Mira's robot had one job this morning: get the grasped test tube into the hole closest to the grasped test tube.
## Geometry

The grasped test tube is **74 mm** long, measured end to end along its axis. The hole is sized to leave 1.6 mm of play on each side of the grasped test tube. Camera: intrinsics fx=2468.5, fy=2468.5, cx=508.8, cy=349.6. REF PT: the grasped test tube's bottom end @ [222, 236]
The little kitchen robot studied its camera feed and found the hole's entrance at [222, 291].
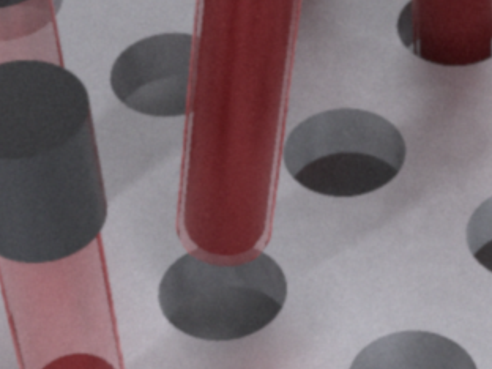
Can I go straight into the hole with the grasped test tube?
Not yet. Tilt the grasped test tube's back end 9.3 degrees left and 3.2 degrees closer to the camera, pivoting on its leading end. Shift the grasped test tube 1.3 mm closer to the camera. Then guide it straight in.
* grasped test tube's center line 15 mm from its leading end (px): [236, 111]
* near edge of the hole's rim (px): [228, 340]
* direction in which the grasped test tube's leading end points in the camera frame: [-0.16, 0.68, 0.71]
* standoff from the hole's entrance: 5.9 mm
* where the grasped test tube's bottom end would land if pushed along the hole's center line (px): [228, 279]
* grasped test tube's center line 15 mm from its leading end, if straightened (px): [208, 119]
